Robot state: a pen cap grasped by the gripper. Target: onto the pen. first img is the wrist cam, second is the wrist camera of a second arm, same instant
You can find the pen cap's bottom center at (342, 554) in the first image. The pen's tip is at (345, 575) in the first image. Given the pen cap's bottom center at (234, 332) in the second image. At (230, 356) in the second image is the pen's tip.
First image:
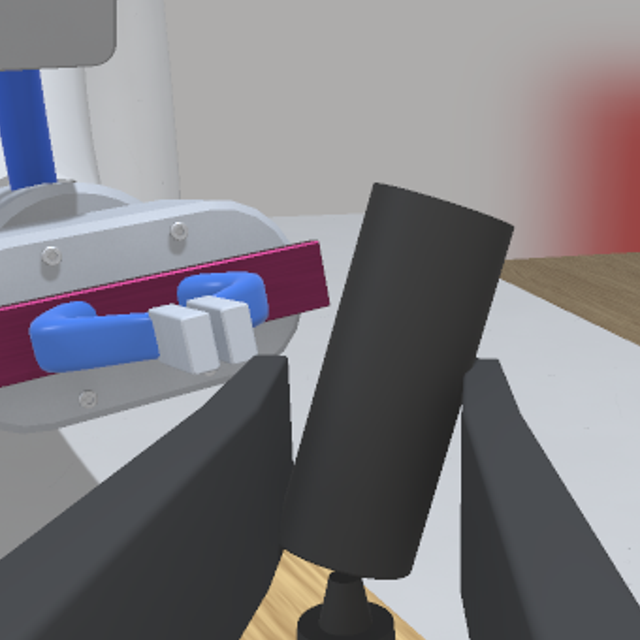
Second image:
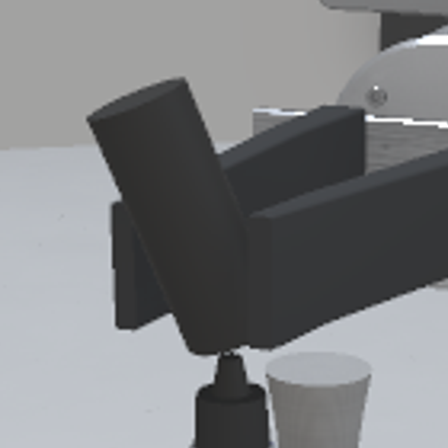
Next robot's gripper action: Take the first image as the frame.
Tilt the pen cap's upper end 17 degrees left and 11 degrees to the near side, pivoting on its bottom. Move the pen cap 1.8 mm to the far side. Then slide it straight on.
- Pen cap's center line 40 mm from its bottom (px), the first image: (437, 228)
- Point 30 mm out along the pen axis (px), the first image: (341, 337)
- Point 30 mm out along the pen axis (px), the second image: (224, 180)
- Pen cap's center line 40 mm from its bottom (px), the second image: (142, 114)
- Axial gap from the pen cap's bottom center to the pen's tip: 3.7 mm
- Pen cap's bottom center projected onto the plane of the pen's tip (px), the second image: (235, 353)
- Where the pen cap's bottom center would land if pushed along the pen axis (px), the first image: (343, 582)

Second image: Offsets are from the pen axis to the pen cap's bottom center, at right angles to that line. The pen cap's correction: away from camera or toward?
Toward the camera.

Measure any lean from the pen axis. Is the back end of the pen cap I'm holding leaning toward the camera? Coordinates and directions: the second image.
Yes.

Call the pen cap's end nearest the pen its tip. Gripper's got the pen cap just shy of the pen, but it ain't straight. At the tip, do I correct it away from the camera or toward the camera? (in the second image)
Toward

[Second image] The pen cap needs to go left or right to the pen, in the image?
Left

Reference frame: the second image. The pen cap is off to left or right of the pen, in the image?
Right
